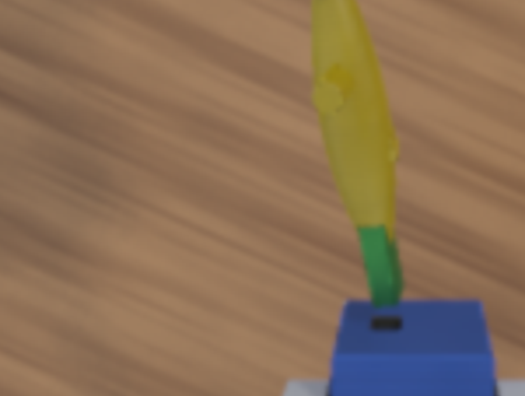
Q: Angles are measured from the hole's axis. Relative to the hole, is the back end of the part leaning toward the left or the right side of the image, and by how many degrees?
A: Toward the left side, 9 degrees
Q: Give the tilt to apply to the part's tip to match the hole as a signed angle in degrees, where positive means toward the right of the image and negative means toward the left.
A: -9°
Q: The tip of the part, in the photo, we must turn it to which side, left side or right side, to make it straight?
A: left
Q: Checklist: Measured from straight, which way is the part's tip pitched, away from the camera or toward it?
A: The tip is pitched 9° away from the camera.
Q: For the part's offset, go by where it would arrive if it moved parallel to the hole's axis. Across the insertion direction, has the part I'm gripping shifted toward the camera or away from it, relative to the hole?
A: It has shifted toward the camera.
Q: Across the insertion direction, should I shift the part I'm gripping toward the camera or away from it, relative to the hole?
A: I should shift it away from the camera.
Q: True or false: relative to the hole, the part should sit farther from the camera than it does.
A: True
